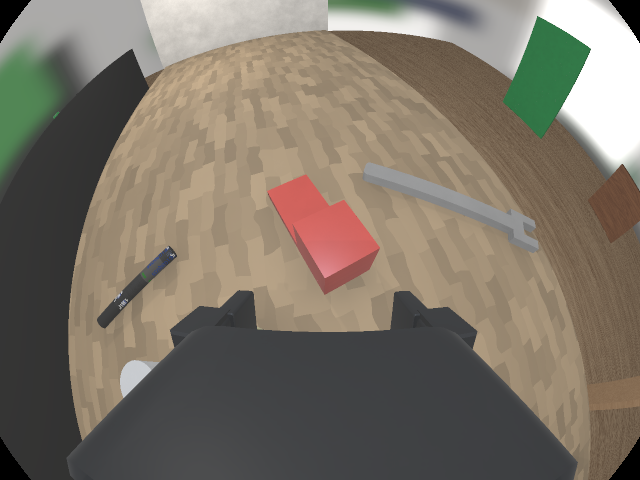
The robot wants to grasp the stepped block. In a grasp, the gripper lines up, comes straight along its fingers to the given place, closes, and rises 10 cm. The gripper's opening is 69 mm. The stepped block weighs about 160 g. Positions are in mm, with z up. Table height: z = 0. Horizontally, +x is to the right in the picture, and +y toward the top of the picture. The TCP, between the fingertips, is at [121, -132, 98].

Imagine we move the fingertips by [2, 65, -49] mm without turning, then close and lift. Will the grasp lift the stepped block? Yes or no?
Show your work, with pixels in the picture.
Open fingertips: [282, 242] and [368, 242]
Their height above the table: 49 mm
Way in: a finger hits the stepped block at [370, 253].
Answer: No

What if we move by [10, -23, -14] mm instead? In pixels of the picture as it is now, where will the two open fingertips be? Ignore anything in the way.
[277, 358] and [404, 355]

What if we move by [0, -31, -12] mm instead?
[258, 371] and [388, 372]
